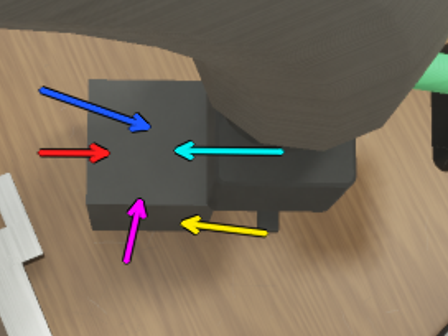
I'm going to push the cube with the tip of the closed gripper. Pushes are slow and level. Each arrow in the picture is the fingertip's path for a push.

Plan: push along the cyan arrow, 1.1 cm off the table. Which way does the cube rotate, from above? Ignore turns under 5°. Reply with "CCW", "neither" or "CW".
CCW
